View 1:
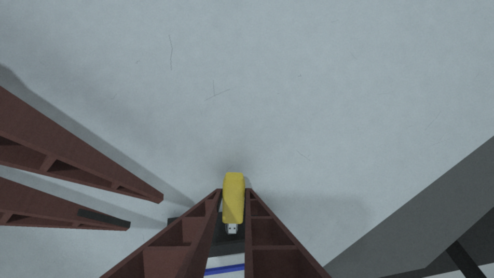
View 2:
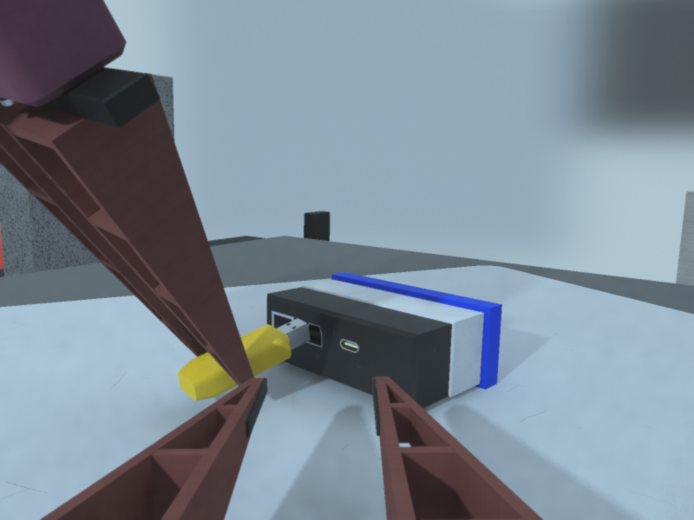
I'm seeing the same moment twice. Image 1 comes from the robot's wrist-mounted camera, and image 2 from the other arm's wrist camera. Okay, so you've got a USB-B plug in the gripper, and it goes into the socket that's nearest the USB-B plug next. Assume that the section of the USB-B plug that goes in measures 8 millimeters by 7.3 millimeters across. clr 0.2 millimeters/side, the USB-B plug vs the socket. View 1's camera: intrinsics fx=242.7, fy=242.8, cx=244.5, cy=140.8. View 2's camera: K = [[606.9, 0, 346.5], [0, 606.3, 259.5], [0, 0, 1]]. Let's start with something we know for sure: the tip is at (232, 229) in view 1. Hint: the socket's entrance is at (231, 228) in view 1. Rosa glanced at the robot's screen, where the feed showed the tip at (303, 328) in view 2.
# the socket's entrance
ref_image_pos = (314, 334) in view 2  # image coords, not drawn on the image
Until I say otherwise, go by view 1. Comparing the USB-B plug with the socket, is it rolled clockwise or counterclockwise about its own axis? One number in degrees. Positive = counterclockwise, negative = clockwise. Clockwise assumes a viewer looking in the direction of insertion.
-9

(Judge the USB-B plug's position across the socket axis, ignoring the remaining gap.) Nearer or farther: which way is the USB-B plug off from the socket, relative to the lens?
Nearer

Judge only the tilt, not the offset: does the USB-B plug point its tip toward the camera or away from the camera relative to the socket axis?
Toward

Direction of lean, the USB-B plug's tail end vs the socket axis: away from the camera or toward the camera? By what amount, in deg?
13 deg away
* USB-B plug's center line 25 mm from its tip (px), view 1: (233, 205)
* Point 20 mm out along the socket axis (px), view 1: (231, 215)
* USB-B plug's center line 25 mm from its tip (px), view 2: (251, 354)
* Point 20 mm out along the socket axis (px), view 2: (275, 345)
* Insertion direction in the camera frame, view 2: [0.69, -0.11, 0.71]
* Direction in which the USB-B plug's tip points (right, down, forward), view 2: [0.73, -0.31, 0.61]
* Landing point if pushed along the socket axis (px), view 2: (314, 325)
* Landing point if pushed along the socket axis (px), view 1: (232, 233)
